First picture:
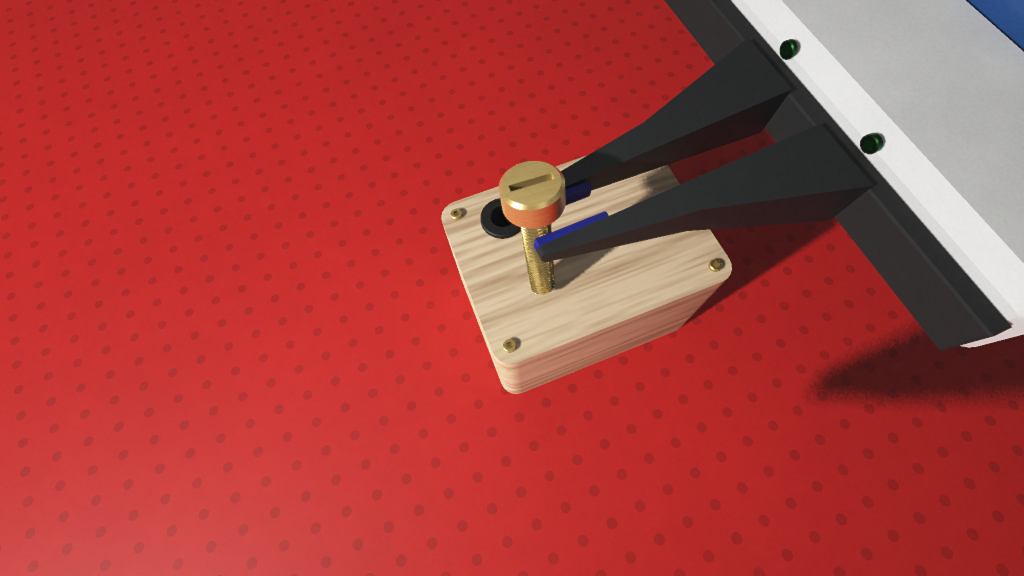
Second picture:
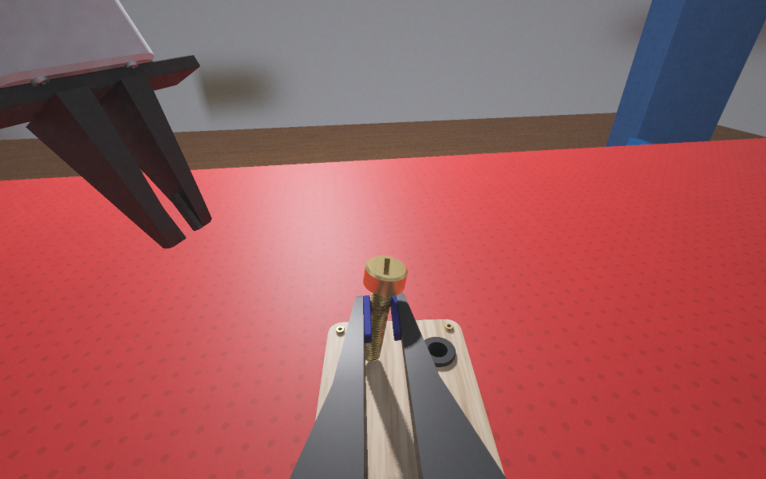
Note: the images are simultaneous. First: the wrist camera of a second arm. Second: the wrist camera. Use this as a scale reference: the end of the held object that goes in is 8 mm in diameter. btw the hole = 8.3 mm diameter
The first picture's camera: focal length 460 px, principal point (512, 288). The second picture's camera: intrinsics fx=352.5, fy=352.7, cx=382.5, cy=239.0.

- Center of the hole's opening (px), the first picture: (502, 216)
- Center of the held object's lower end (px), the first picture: (542, 284)
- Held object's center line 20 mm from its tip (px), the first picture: (538, 245)
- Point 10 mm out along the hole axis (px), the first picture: (500, 199)
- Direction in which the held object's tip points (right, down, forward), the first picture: [0.11, 0.52, 0.85]
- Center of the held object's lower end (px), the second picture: (370, 354)
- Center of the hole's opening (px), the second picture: (437, 349)
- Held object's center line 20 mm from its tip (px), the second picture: (377, 318)
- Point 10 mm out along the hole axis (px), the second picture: (439, 332)
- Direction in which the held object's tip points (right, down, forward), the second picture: [-0.15, 0.86, 0.49]
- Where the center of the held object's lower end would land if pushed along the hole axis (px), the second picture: (370, 355)
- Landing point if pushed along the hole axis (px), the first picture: (542, 285)

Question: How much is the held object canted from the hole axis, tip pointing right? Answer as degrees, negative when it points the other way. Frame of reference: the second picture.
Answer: -9

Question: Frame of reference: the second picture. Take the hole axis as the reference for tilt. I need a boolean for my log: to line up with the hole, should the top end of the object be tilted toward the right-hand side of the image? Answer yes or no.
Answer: no

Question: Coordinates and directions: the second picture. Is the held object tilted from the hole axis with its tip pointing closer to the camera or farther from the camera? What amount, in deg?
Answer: 2 degrees closer

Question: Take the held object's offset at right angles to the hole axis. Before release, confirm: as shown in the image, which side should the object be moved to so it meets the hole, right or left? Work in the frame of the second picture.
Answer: Right

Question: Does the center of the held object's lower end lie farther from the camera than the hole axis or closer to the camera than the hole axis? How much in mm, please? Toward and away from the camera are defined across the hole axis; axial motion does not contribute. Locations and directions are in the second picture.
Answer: 5.1 mm closer

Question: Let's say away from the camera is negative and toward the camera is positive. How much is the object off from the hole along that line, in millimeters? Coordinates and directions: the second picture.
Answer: +5.1 mm

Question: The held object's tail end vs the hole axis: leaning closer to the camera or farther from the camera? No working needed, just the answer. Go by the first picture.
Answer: Farther

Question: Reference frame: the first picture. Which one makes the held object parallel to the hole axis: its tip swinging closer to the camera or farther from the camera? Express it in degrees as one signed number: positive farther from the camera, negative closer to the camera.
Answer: 8
